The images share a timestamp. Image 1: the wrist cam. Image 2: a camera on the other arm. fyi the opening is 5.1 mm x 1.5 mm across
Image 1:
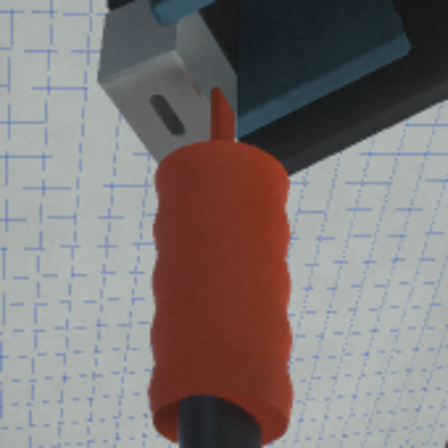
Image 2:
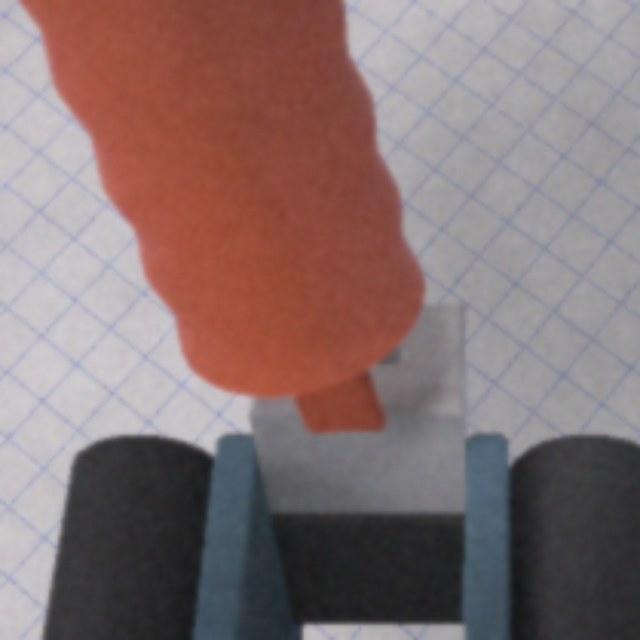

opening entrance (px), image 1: (167, 115)
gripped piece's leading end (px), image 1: (222, 102)
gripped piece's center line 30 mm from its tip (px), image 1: (221, 402)
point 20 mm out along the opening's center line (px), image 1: (155, 279)
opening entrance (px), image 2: (360, 353)
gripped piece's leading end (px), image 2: (346, 426)
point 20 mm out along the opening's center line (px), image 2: (328, 60)
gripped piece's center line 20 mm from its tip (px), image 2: (230, 118)
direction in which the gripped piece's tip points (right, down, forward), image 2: [0.17, 0.70, 0.70]
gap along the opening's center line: 1 mm
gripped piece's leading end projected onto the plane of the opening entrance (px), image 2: (347, 432)
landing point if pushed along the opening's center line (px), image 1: (222, 98)
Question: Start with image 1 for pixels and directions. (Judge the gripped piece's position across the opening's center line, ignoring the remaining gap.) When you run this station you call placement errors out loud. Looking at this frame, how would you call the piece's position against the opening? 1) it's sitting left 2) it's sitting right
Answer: 2
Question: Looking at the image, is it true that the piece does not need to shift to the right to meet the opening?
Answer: Yes
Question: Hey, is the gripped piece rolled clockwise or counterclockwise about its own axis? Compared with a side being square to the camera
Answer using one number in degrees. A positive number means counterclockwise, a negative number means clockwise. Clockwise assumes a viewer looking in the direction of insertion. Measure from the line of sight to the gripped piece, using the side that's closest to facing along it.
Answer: 21
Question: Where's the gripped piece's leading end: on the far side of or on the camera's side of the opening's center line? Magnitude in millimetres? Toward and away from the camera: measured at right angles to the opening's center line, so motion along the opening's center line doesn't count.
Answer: camera's side, 3 mm
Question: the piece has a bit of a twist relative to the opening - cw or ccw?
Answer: cw
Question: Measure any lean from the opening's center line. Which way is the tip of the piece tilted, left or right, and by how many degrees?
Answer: Left, 2 degrees
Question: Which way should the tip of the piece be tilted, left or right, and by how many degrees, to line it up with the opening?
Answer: Right, 2 degrees
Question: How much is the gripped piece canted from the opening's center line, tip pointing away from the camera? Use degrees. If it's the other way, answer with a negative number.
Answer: -10
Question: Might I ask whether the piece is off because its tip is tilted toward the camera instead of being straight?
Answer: Yes
